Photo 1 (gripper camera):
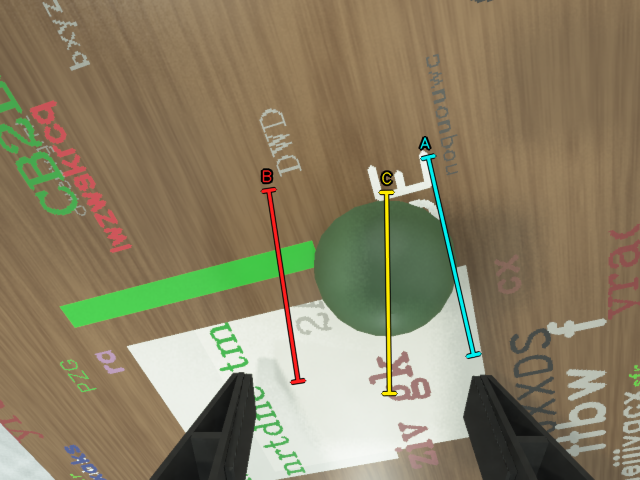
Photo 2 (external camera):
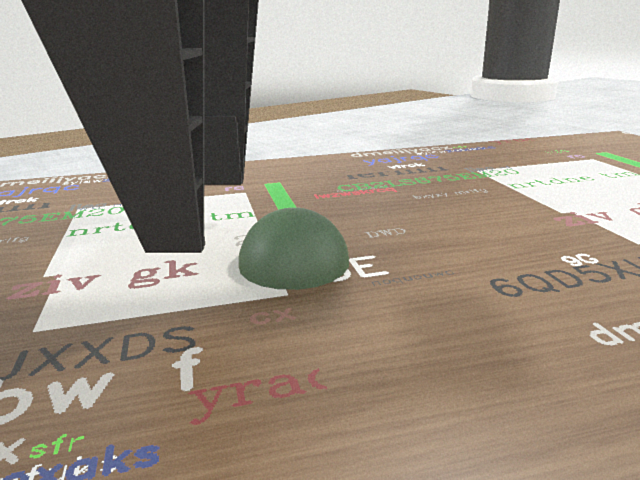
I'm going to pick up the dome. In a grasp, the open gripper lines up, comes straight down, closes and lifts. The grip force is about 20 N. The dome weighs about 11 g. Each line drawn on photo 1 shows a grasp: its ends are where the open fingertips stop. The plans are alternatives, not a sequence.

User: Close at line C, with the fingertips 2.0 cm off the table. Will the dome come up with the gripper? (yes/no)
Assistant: no

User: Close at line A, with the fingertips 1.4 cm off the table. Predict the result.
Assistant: It slips out of the fingers as they lift.
